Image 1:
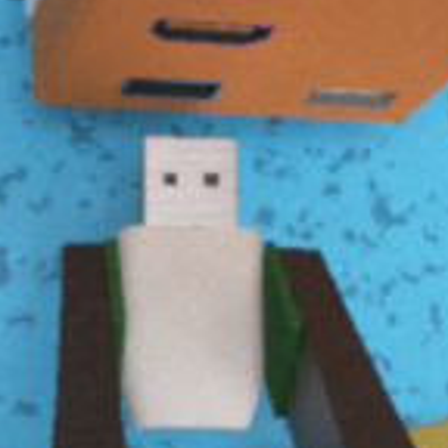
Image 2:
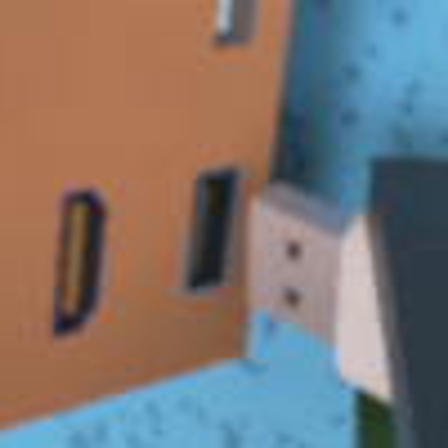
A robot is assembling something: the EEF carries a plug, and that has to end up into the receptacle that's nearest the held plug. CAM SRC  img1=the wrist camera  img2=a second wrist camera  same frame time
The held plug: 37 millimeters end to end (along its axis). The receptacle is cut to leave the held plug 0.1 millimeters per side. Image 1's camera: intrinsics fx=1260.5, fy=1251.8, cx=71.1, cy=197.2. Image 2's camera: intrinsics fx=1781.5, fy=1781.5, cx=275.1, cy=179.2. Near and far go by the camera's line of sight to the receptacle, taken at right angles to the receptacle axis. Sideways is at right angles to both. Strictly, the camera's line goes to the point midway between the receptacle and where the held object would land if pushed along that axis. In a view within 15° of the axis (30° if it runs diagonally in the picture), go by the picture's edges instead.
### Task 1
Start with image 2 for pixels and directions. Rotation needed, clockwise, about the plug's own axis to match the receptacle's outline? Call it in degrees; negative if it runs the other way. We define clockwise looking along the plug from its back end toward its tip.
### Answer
10
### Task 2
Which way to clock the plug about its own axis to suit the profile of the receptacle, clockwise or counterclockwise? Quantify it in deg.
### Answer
clockwise, 10 deg
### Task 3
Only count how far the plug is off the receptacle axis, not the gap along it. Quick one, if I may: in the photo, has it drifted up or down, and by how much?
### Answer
Up, 1 mm
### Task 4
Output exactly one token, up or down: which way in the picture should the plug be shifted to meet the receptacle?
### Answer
down
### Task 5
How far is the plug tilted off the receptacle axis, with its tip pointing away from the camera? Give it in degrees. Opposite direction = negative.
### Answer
-7
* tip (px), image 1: (188, 141)
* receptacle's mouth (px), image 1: (171, 88)
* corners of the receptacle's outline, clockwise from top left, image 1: (131, 78), (221, 83), (209, 98), (122, 93)
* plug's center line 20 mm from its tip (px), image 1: (188, 292)
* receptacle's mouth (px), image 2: (211, 230)
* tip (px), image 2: (262, 243)
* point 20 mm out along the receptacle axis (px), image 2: (352, 309)
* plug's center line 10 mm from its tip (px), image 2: (343, 282)
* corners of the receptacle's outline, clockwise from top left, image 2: (199, 177), (236, 169), (222, 281), (186, 291)
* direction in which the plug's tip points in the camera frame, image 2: [-0.76, -0.34, 0.56]
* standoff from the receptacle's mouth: 8 mm
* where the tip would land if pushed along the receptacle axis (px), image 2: (212, 215)
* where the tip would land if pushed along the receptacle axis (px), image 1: (183, 89)
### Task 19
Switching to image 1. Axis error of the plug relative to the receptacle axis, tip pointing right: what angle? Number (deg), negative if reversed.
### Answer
4
